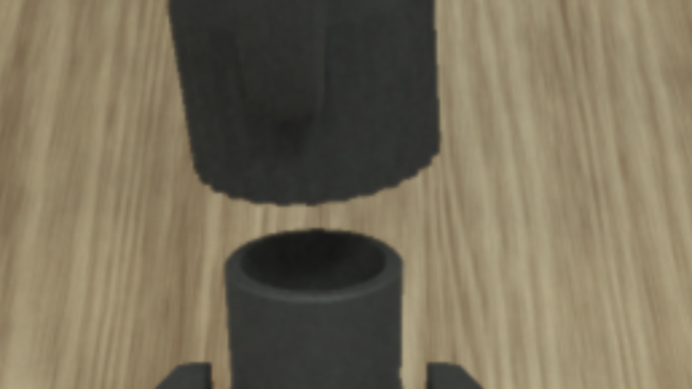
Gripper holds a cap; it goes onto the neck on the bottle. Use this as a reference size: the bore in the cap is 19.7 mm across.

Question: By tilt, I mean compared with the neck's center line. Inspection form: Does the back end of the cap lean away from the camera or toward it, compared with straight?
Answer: The back end leans 5° toward the camera.
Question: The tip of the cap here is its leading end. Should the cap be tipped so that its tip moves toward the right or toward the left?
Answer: Its tip should move toward the left.
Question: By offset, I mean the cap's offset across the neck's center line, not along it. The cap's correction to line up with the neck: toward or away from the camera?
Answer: Toward
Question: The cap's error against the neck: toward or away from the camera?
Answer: Away
